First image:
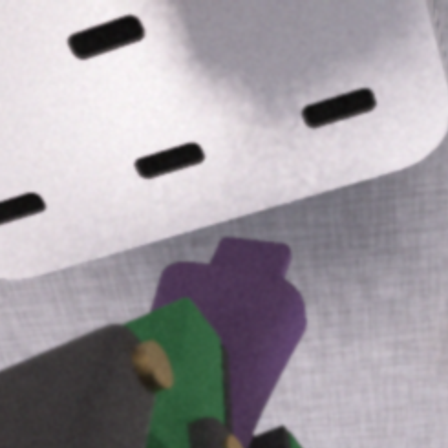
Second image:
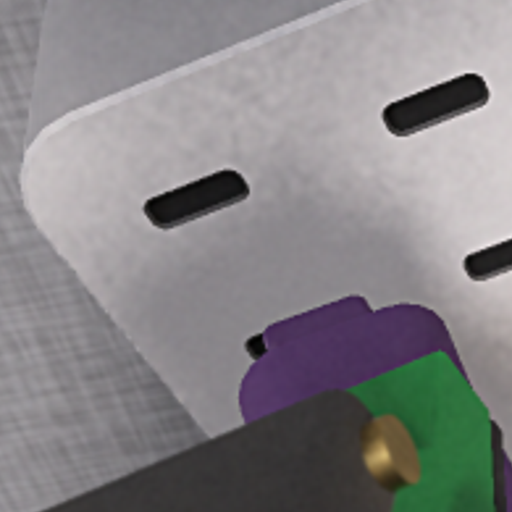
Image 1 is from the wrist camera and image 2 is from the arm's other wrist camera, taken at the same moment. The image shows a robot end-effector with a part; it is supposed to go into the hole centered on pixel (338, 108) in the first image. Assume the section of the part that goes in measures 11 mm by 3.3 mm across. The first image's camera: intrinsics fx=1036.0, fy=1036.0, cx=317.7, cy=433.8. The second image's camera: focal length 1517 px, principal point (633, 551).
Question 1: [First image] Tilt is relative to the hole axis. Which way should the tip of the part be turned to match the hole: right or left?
Left
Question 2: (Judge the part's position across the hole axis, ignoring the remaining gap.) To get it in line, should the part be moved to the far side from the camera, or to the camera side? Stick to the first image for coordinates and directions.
To the camera side, 5 mm.
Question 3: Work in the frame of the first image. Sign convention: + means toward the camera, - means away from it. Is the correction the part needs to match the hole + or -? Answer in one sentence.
The correction is +.
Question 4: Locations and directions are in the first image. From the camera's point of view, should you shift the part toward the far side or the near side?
The near side
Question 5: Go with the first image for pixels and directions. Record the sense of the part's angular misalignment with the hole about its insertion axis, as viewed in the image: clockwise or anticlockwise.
clockwise
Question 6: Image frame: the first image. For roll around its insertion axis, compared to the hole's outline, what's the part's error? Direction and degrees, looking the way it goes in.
Clockwise 13.7°
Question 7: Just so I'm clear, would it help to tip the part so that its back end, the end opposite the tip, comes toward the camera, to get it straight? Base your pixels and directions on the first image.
Yes
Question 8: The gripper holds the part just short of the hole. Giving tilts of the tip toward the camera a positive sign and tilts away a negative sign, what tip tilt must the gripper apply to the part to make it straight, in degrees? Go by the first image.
-5.1°
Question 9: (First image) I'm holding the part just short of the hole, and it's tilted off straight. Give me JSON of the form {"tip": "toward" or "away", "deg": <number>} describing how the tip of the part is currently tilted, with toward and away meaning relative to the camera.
{"tip": "toward", "deg": 5.1}
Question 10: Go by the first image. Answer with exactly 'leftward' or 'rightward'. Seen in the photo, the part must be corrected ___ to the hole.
rightward
